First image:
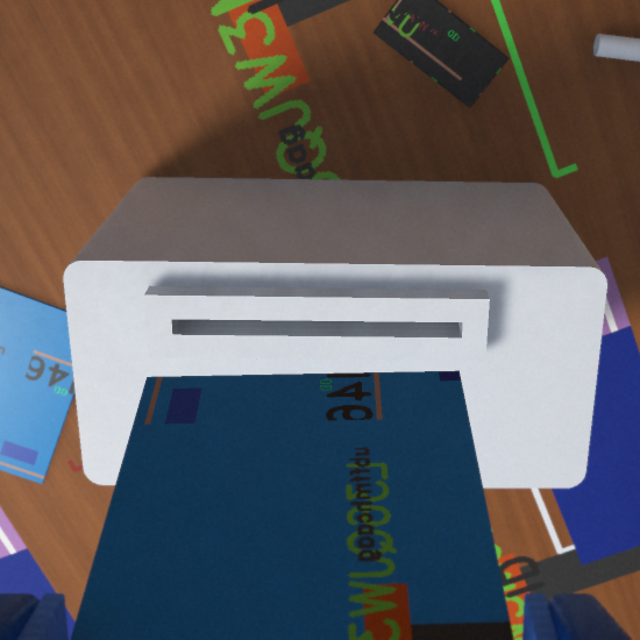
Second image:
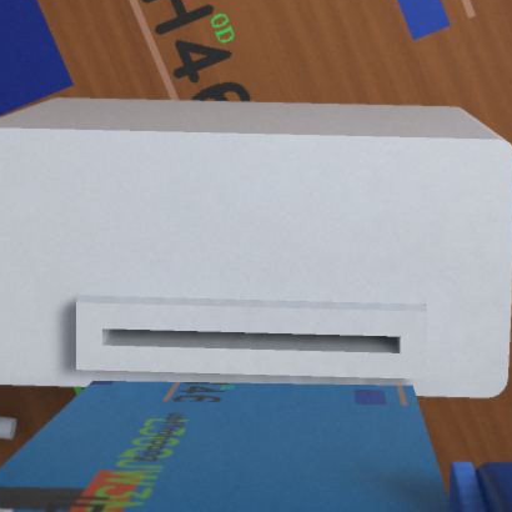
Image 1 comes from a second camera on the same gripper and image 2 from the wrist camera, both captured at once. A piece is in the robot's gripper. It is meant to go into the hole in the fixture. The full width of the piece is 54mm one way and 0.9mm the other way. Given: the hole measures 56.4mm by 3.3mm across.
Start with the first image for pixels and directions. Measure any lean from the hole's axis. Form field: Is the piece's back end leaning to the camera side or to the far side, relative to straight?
The back end leans 8° to the far side.

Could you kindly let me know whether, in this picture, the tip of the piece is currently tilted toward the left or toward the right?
The tip is tilted toward the left.

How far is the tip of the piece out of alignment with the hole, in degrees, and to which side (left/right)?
2 degrees, left

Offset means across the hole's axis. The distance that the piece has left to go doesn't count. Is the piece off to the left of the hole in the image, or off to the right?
It's off to the left.

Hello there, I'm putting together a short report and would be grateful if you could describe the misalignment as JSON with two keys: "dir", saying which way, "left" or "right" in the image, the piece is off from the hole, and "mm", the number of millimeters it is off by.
{"dir": "left", "mm": 2}

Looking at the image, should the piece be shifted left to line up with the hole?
No
